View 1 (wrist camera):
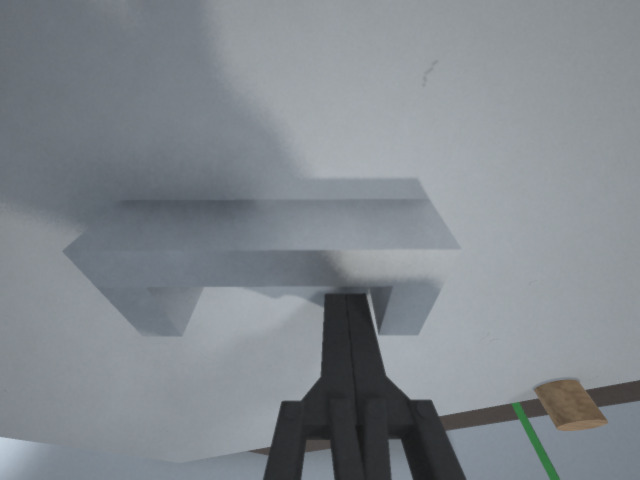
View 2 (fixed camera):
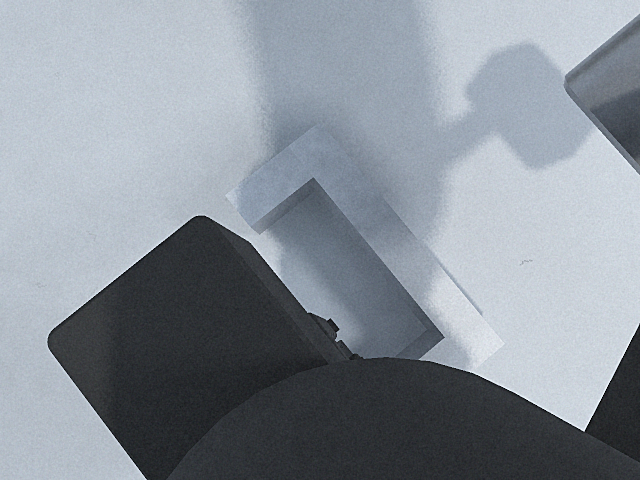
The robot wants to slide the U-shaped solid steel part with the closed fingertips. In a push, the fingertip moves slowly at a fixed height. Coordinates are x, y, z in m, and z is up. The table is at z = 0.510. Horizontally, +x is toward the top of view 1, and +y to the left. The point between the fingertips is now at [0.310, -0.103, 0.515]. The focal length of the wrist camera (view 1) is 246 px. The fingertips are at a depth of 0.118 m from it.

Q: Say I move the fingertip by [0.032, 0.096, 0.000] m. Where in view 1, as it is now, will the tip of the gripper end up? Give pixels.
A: [105, 259]

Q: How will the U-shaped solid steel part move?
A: It slides, and turns clockwise by about 15° (seen from above).

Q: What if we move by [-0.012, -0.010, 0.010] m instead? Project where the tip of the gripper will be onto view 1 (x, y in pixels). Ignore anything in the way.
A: [364, 337]

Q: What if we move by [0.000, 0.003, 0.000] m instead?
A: [337, 306]

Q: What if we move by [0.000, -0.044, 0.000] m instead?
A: [436, 306]
